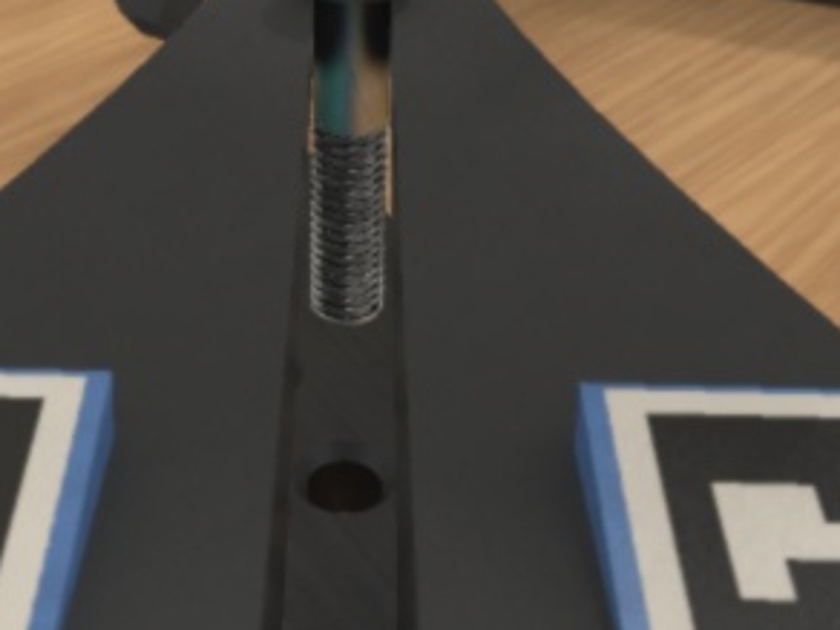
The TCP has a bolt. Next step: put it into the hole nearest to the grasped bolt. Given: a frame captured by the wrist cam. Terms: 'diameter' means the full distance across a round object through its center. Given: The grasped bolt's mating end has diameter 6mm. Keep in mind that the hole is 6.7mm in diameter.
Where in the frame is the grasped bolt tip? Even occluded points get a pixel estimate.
[346, 304]
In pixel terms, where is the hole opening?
[344, 475]
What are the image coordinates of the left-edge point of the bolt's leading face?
[310, 303]
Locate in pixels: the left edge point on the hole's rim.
[306, 475]
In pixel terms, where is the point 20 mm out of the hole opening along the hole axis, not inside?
[346, 278]
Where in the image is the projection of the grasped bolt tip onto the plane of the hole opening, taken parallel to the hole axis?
[344, 515]
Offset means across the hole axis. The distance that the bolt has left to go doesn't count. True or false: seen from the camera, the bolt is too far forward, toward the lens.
True
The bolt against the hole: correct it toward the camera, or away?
away
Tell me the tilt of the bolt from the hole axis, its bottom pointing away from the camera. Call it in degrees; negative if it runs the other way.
0
